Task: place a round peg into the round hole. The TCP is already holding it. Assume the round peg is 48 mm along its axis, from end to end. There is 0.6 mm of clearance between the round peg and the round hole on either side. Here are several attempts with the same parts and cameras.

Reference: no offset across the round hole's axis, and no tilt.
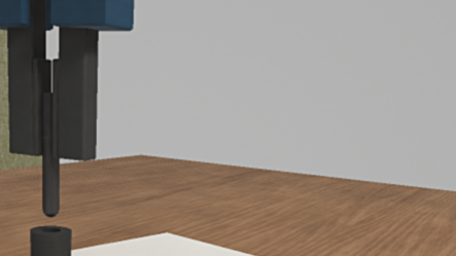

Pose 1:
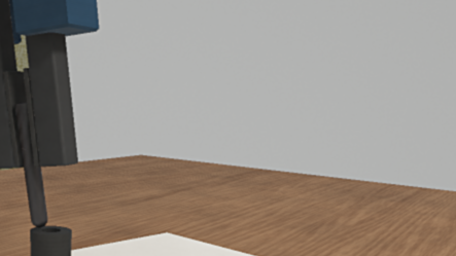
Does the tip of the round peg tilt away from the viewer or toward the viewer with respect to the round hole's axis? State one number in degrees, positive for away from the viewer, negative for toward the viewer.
0.4
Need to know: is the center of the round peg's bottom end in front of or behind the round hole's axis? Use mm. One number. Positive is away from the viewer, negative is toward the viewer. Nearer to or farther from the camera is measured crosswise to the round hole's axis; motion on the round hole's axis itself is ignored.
-1
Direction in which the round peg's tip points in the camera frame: [0.07, 0.95, 0.31]
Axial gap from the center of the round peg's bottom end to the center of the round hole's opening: 1 mm

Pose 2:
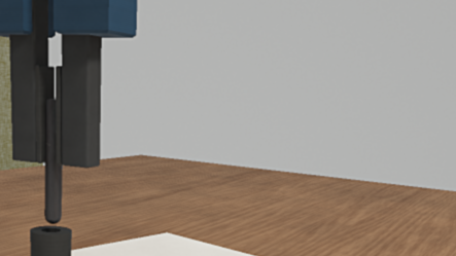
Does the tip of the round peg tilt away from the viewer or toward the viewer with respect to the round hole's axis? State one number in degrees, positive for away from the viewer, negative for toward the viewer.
0.5
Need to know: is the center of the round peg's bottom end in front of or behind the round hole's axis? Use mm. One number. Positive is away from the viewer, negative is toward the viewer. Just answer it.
-1
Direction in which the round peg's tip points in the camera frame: [-0.06, 0.96, 0.29]
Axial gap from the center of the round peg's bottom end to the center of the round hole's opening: 3 mm

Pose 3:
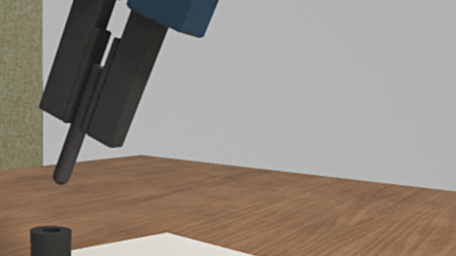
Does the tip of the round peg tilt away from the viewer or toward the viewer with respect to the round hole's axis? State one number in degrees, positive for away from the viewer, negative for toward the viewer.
11.6
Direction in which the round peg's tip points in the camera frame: [-0.38, 0.84, 0.40]
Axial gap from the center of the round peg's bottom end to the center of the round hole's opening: 19 mm
